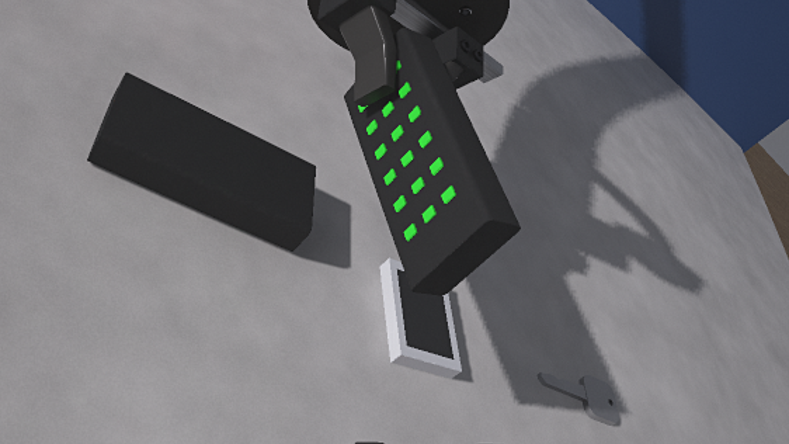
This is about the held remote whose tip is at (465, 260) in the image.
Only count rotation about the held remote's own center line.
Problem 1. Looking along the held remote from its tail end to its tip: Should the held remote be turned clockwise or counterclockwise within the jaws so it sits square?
counterclockwise

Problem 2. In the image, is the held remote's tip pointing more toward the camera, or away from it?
toward

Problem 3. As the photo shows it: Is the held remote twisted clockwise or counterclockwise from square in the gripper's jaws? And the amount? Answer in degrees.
7.5 degrees counterclockwise

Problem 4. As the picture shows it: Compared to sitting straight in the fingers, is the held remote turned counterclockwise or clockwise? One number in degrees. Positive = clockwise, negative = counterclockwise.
-7.5

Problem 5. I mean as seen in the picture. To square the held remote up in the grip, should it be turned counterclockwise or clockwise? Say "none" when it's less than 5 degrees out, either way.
clockwise
